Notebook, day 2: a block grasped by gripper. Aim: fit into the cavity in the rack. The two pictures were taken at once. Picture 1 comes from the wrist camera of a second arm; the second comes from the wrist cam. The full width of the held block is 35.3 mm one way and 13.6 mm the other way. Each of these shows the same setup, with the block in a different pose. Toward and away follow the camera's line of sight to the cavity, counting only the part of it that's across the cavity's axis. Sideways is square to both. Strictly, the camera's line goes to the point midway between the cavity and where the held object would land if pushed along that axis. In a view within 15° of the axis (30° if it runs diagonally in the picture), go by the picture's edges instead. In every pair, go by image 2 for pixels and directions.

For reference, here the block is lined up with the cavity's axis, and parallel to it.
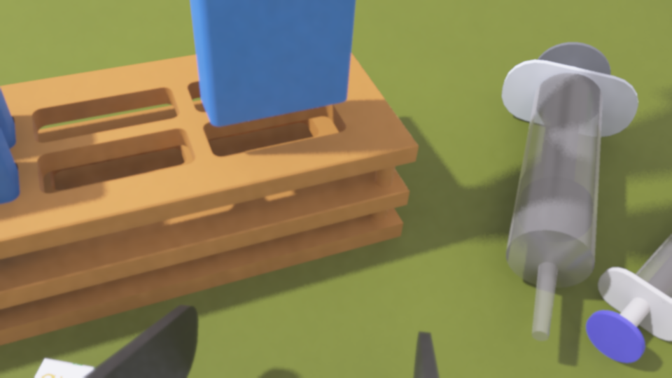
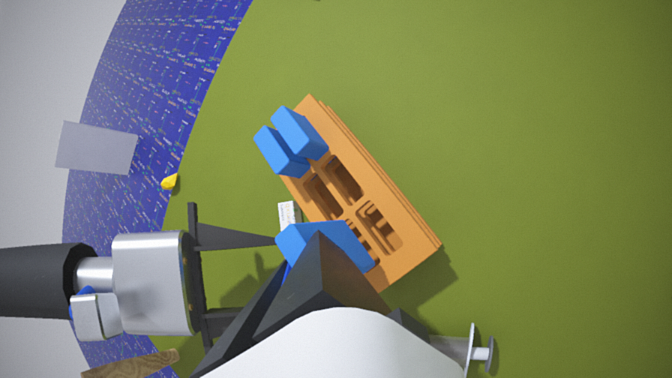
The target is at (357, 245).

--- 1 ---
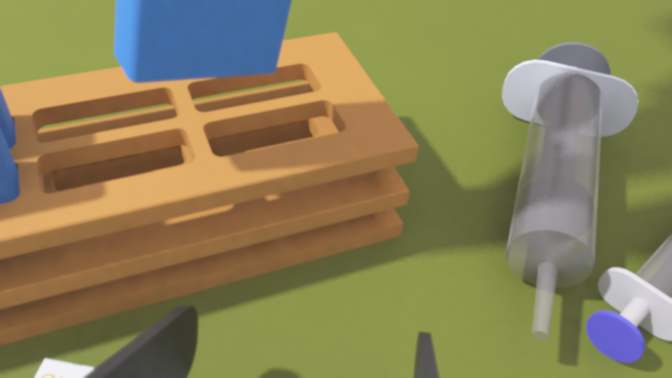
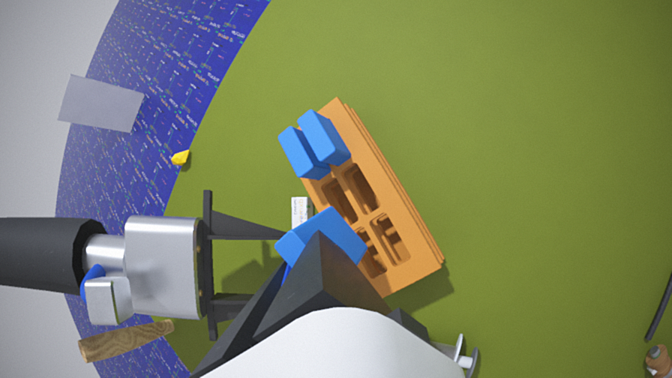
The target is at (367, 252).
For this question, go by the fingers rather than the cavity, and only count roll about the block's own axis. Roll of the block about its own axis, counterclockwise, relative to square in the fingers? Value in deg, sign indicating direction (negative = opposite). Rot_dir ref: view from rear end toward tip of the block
+0.2
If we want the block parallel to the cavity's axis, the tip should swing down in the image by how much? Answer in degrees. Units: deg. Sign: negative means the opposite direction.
+12.0
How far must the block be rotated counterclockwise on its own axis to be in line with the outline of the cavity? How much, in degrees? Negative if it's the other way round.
-8.1
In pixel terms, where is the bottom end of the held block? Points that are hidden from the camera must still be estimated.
(342, 232)
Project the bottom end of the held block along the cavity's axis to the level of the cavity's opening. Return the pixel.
(355, 229)
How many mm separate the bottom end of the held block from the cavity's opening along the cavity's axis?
22.6 mm

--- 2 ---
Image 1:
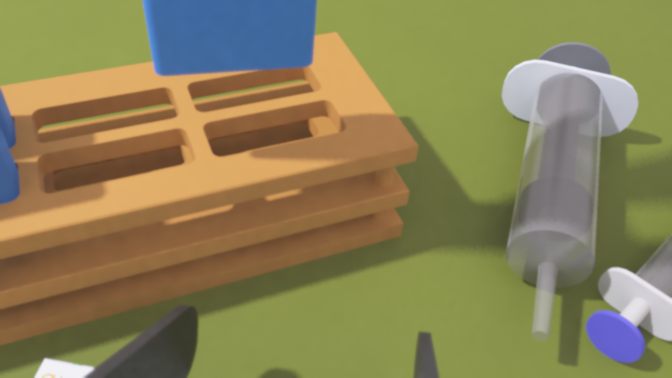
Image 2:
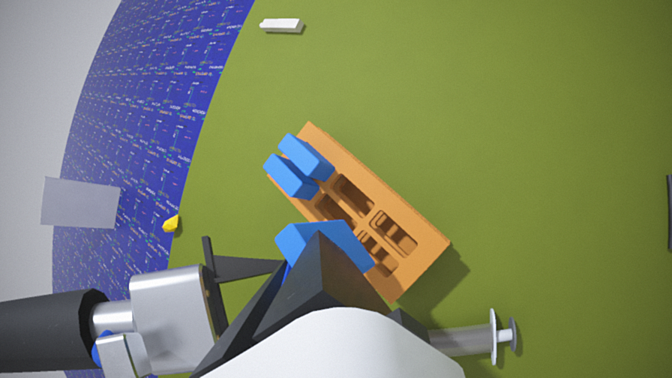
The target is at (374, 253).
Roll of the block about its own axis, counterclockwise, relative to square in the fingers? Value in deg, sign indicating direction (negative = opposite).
0.0
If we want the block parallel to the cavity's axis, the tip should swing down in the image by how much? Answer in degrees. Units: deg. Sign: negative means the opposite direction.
+1.8
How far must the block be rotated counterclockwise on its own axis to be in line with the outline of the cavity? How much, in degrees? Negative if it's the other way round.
+9.7
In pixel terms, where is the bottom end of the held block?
(351, 247)
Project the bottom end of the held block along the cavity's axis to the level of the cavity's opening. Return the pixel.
(363, 244)
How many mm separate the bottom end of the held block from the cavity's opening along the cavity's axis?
24.7 mm

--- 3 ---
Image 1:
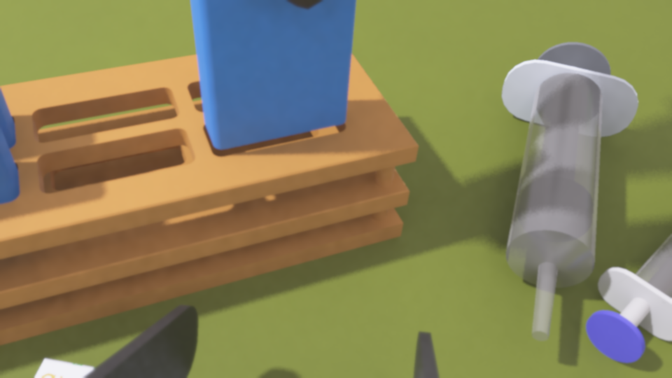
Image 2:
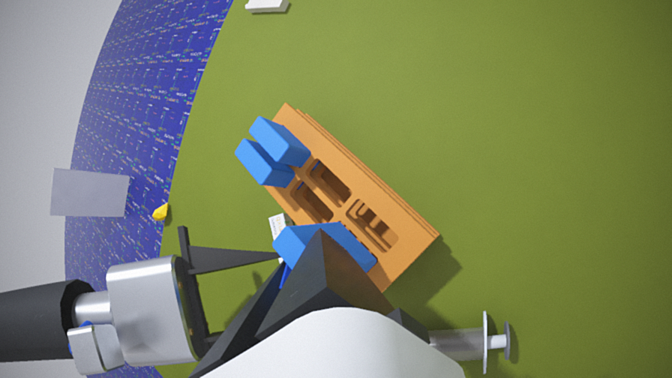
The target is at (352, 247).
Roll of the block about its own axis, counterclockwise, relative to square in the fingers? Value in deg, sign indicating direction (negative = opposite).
+8.4
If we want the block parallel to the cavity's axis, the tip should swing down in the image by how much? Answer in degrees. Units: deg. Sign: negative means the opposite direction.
-0.1
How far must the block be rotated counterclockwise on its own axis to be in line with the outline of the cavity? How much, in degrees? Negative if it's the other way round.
0.0
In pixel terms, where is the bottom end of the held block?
(351, 247)
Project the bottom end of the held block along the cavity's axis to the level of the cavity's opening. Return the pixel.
(352, 247)
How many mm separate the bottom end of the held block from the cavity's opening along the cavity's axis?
1.7 mm

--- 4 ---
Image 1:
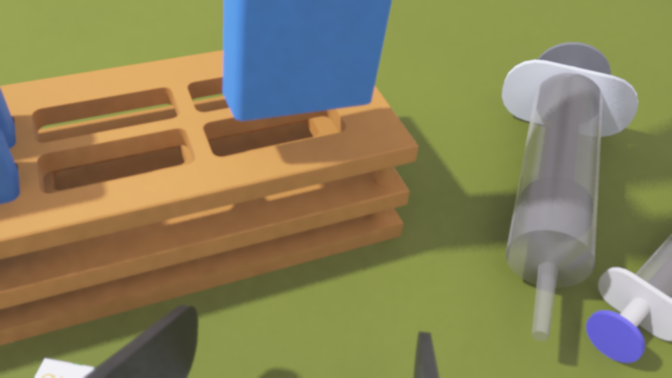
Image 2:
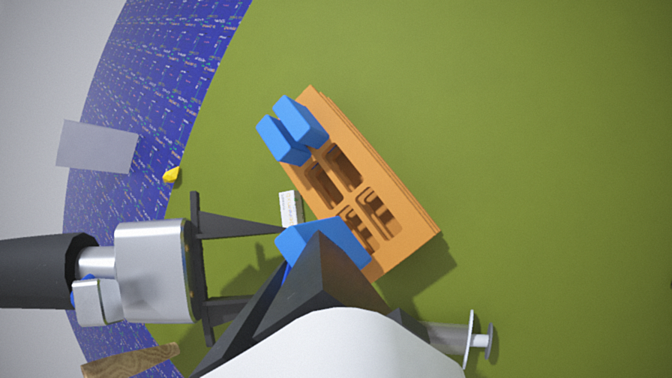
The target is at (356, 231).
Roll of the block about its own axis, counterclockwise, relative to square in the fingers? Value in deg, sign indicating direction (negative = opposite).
0.0
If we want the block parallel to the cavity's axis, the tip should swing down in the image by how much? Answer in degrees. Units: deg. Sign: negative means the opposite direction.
+3.9
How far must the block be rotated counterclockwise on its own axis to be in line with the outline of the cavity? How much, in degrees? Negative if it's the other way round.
0.0
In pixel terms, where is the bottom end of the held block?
(347, 243)
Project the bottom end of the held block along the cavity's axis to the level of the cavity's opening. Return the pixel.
(355, 241)
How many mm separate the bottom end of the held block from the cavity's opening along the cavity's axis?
12.1 mm

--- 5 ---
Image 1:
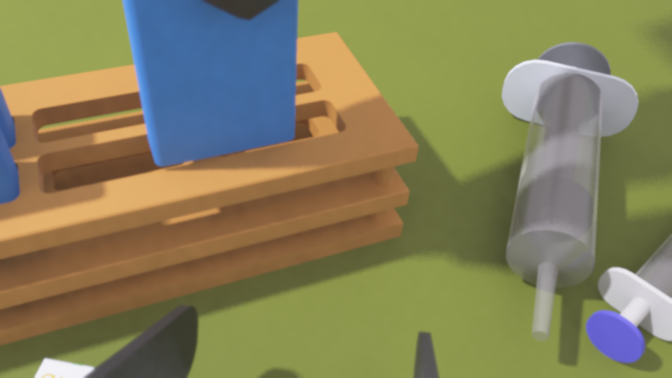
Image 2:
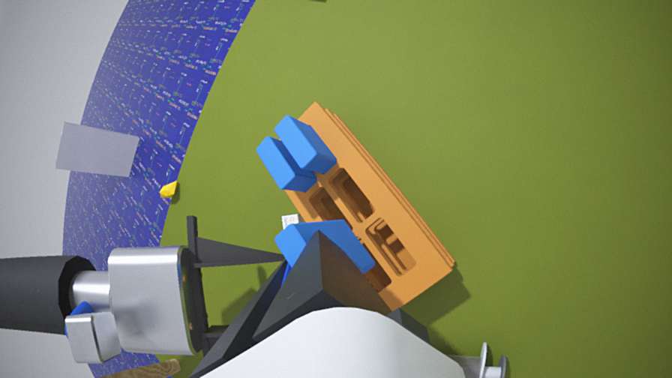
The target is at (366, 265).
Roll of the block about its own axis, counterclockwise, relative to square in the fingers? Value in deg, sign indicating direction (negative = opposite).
0.0
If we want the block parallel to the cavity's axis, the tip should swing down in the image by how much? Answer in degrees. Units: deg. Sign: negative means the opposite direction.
+0.5
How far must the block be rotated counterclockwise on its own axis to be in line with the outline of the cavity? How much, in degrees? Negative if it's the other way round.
0.0
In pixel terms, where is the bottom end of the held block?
(351, 247)
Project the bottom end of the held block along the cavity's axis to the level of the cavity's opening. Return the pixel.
(352, 247)
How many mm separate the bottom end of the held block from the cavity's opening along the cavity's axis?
0.8 mm
